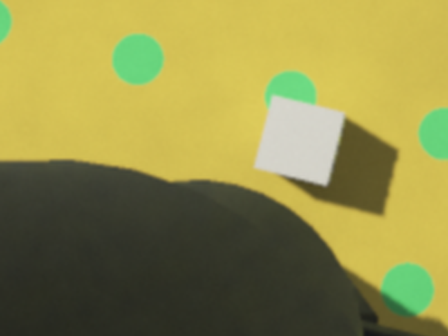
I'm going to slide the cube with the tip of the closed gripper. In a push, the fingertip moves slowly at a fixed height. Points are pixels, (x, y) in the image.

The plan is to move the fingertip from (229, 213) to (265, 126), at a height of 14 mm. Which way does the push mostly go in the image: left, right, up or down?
up

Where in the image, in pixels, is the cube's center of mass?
(302, 140)

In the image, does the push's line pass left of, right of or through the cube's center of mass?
Left of it

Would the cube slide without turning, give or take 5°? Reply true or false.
false
